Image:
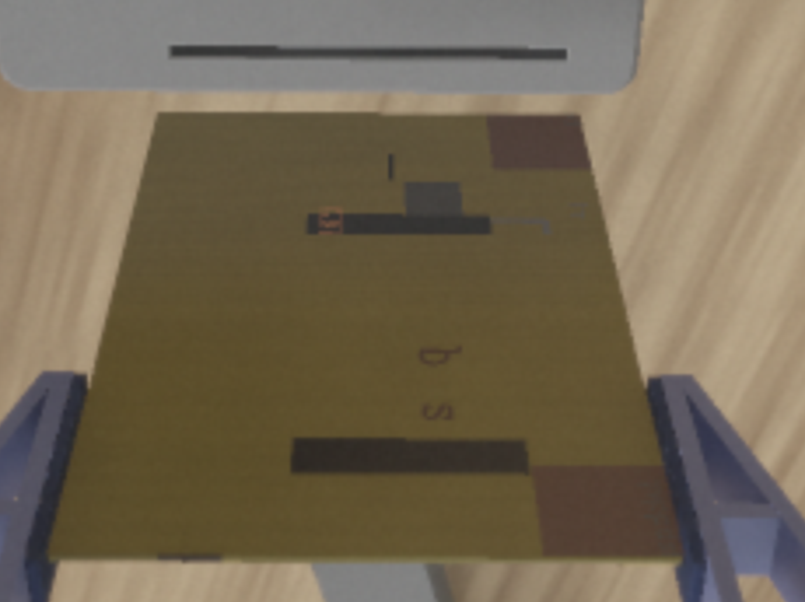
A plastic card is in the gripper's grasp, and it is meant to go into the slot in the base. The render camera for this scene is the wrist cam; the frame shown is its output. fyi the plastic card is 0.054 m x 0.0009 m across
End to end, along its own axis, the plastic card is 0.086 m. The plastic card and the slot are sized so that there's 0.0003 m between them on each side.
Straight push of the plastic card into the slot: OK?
Yes. It's lined up and straight, so guide it straight in.
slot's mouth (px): x=368, y=53
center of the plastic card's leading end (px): x=368, y=115
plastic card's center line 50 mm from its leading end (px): x=367, y=328
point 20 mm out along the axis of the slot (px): x=368, y=116
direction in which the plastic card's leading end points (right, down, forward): [0.00, -0.55, 0.84]
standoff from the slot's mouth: 19 mm
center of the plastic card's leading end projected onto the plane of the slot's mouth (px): x=368, y=53
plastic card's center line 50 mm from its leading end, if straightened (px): x=367, y=328
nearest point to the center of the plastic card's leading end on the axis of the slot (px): x=368, y=114
